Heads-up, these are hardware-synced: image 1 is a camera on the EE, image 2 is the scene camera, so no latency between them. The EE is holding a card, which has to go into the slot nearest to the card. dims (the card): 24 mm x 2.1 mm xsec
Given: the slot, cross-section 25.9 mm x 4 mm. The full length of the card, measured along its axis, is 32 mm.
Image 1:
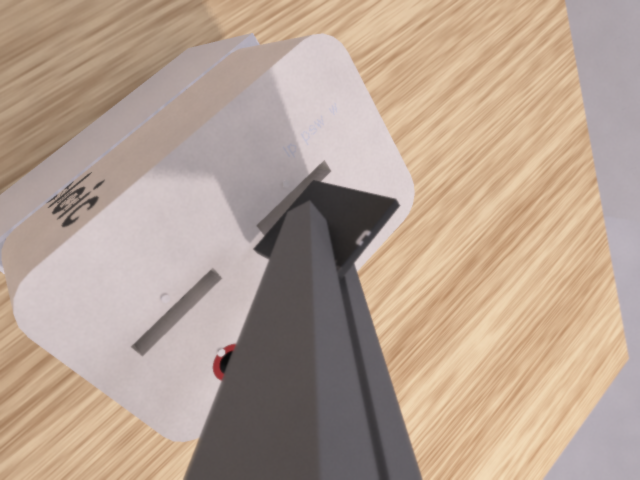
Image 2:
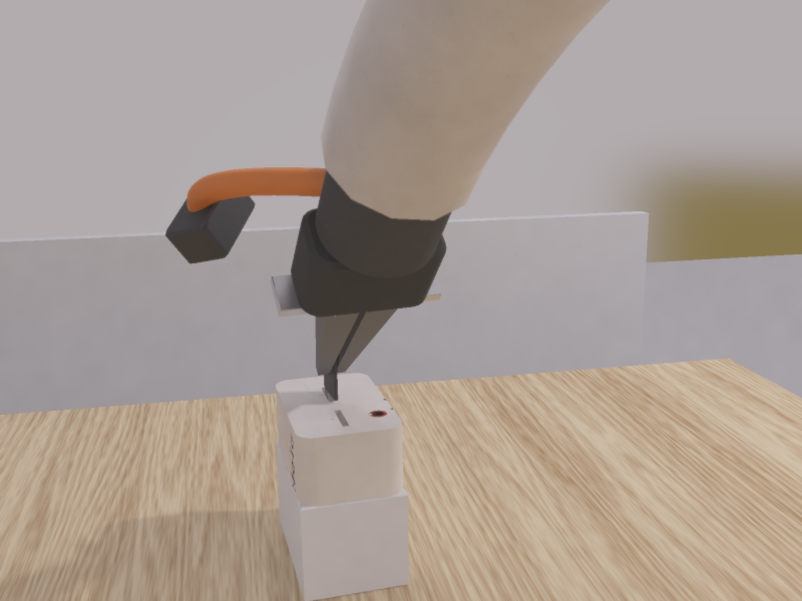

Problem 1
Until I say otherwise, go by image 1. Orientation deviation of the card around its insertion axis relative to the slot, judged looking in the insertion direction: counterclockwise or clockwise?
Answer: counterclockwise
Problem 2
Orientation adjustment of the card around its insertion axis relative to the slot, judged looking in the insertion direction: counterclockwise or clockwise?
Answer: clockwise
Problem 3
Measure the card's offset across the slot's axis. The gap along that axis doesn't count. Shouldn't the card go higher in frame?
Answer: Yes
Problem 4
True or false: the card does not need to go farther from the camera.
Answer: False
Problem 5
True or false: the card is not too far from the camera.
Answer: True
